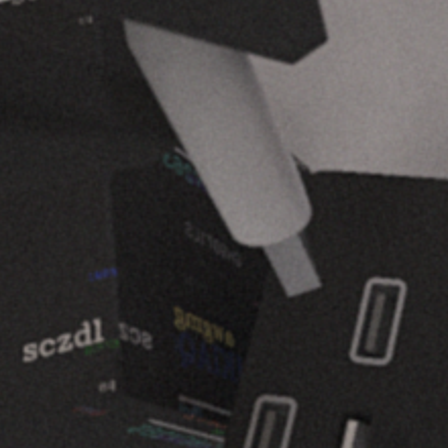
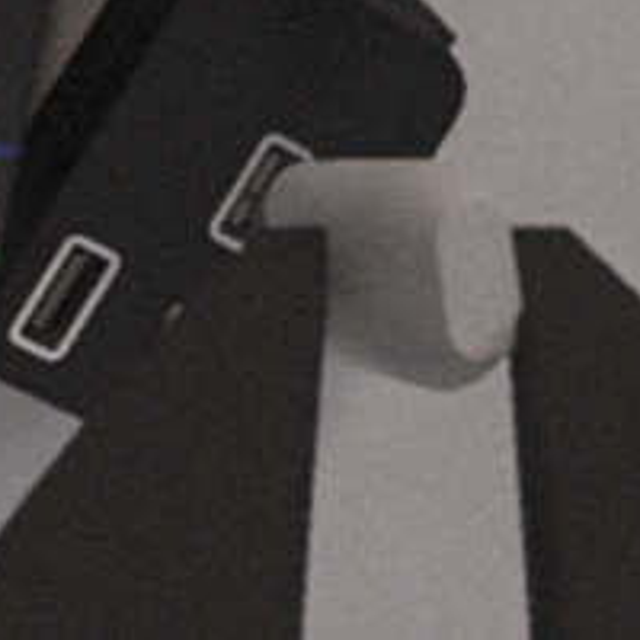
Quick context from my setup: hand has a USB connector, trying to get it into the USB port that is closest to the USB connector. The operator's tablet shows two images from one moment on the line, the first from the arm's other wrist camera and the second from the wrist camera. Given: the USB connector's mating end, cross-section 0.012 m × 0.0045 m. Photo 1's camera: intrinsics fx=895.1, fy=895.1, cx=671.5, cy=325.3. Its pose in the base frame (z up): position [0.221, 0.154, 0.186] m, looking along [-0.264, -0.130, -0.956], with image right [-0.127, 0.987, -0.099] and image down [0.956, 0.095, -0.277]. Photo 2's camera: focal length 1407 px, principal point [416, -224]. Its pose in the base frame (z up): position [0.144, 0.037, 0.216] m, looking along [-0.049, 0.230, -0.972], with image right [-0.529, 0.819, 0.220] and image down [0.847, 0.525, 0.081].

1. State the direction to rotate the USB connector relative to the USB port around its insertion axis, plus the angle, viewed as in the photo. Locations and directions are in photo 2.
clockwise, 35°
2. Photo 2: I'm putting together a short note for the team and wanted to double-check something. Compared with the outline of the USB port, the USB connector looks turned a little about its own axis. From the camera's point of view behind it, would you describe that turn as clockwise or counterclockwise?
Counterclockwise
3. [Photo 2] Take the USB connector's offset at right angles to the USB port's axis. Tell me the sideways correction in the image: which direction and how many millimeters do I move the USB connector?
Right, 0.7 mm
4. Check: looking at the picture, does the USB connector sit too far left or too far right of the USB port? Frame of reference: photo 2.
Too far left
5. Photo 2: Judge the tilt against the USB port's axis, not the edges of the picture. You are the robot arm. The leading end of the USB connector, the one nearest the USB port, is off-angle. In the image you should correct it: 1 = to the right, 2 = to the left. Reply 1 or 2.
1
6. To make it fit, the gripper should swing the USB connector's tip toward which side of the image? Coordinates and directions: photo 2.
Right
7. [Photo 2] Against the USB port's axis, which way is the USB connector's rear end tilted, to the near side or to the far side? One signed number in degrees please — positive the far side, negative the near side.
-14
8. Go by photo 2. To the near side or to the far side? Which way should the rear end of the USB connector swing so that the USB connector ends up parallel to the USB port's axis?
far side
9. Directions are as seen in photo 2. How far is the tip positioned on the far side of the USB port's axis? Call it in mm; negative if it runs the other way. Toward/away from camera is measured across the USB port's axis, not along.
-3.1
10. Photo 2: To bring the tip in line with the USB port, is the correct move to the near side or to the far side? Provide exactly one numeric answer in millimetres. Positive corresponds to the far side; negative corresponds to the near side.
3.1
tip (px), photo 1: [296, 263]
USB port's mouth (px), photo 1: [378, 320]
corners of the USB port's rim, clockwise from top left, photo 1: [371, 282], [401, 285], [385, 360], [354, 357]
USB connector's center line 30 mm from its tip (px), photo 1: [209, 85]
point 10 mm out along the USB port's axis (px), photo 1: [351, 302]
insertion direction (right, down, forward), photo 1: [0.10, 0.28, 0.96]
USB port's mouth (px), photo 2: [261, 195]
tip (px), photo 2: [271, 248]
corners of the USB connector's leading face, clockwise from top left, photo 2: [245, 193], [284, 186], [298, 304], [257, 312]
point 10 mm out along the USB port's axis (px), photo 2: [271, 227]
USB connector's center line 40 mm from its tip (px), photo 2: [446, 273]
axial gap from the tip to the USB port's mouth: 22.3 mm
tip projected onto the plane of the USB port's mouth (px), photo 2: [249, 173]
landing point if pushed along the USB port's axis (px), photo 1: [364, 310]
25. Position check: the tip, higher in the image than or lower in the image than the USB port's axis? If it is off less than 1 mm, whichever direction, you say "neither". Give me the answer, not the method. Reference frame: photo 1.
higher
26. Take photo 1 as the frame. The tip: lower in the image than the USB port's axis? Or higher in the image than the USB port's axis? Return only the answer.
higher
